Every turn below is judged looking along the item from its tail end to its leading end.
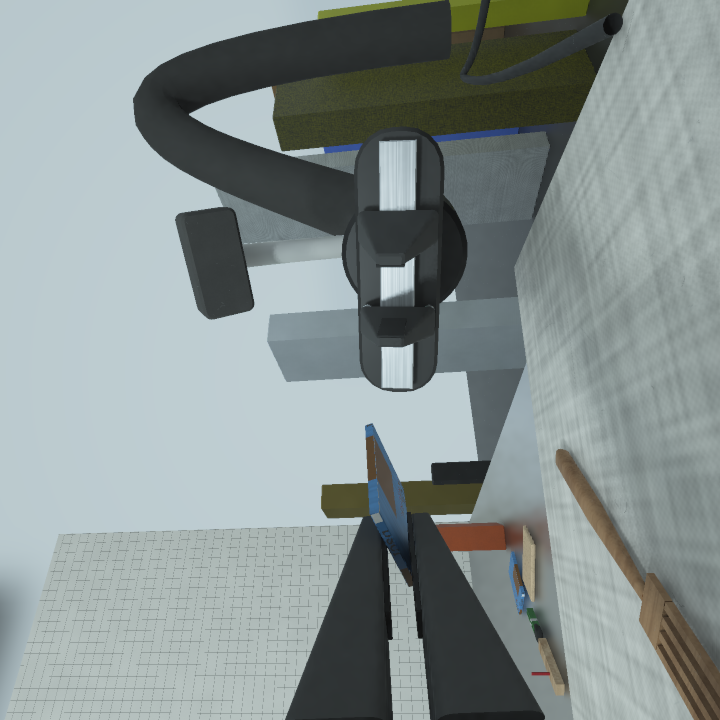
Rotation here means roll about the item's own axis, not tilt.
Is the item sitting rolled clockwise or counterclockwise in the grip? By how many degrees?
counterclockwise, 17°
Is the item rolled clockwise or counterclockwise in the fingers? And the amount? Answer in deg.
counterclockwise, 17°
